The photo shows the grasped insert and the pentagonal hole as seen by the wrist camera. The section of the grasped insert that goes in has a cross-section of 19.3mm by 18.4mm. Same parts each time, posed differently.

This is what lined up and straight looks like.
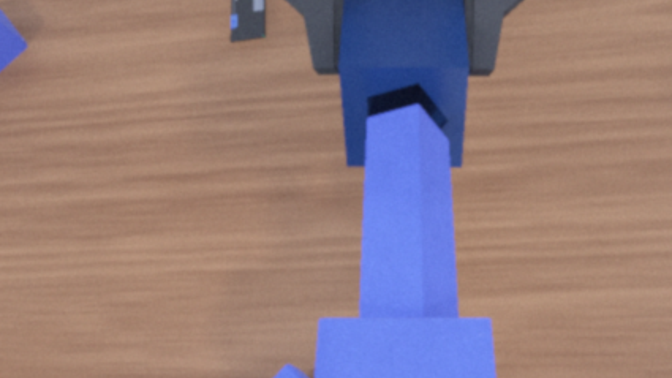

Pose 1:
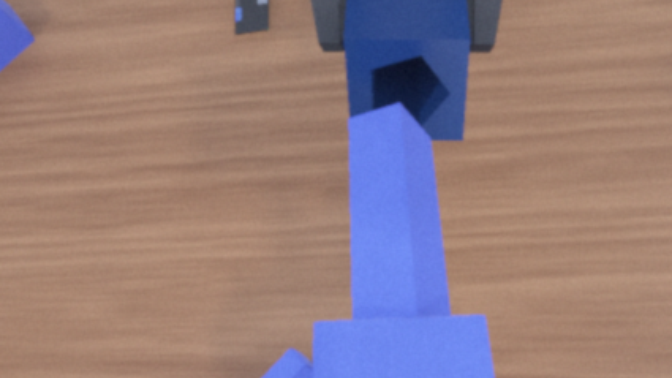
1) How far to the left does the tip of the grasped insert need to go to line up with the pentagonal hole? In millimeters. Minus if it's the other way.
-4.9

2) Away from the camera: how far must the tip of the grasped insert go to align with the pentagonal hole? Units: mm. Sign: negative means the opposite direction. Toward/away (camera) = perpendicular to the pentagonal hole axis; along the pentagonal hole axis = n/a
-0.6

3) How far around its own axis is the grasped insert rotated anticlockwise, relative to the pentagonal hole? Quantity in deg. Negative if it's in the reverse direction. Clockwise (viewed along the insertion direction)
0.0

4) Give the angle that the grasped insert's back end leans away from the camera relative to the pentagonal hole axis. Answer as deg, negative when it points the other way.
0.7

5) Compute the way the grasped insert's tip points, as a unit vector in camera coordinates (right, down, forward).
[-0.07, -0.82, 0.57]

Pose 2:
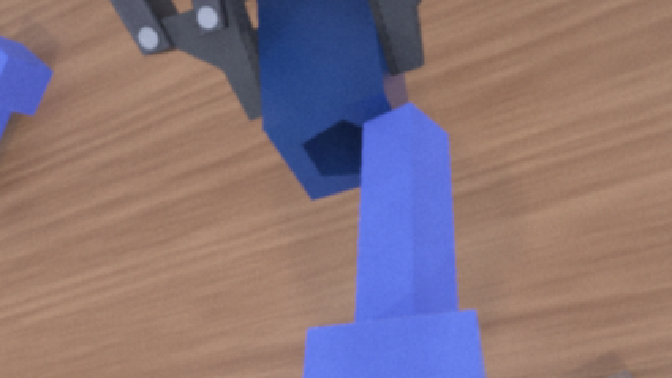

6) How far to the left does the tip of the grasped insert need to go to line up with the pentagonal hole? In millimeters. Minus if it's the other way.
14.0

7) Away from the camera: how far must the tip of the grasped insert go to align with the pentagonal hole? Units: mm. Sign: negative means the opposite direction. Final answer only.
4.3

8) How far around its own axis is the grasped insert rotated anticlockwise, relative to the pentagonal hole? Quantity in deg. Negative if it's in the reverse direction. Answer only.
-7.5

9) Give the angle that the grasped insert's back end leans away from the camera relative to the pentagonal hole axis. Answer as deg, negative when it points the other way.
-10.6

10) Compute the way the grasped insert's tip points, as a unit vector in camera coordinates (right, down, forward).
[-0.02, -0.82, 0.58]

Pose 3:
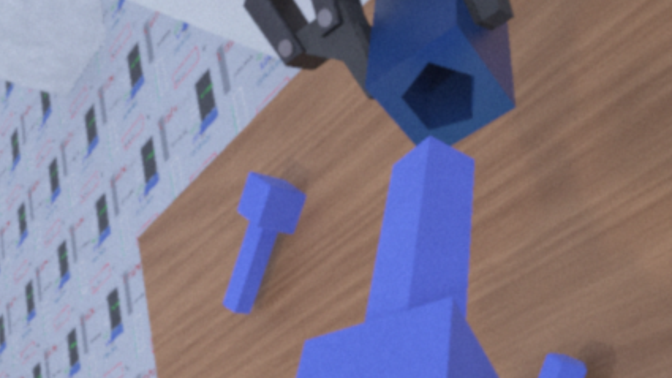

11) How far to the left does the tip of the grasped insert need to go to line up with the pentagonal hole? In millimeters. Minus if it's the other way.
-1.2

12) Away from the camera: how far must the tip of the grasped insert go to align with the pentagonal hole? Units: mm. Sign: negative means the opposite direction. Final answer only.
-1.6

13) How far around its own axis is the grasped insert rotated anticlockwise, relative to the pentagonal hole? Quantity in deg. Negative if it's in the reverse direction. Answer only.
-10.9

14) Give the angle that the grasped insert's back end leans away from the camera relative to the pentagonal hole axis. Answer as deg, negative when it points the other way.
-4.4

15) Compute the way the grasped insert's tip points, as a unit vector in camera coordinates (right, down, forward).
[0.07, -0.74, 0.67]

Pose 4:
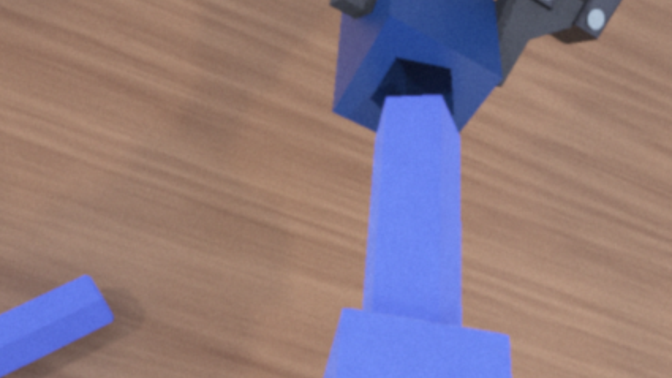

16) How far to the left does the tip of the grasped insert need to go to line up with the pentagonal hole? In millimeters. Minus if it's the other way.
0.2

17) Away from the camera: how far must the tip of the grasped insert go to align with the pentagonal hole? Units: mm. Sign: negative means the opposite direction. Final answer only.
-2.9

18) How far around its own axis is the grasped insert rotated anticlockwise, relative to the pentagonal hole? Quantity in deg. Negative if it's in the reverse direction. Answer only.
16.7

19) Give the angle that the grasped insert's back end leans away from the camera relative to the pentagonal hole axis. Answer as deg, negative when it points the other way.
2.2

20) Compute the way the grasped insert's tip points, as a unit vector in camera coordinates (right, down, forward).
[0.02, -0.85, 0.53]

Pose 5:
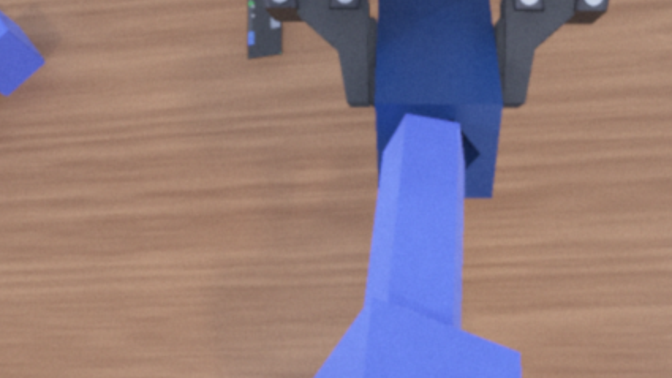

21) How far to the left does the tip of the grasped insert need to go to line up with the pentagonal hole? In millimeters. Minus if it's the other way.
-2.4

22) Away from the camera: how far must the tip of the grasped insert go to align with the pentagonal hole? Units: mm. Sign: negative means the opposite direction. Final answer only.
4.1

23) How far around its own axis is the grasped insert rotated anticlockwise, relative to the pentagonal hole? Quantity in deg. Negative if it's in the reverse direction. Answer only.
-26.8

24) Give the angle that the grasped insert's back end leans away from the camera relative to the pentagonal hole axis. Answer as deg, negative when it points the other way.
-1.9

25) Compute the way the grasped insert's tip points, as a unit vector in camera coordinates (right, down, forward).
[0.04, -0.80, 0.60]

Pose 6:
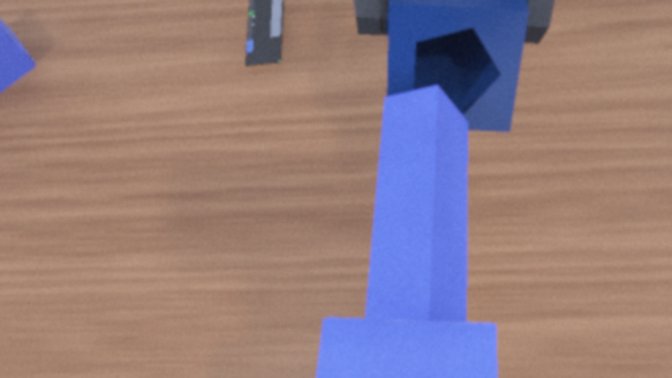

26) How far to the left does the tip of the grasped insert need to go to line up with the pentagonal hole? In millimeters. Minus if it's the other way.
-7.2

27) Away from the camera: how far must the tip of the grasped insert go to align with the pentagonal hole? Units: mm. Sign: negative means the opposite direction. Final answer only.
-8.9

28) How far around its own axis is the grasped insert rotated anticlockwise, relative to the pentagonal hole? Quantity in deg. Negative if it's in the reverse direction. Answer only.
2.3

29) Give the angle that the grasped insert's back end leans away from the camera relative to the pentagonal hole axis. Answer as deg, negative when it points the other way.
10.5

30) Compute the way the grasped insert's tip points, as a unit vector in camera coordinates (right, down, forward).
[0.03, -0.86, 0.51]
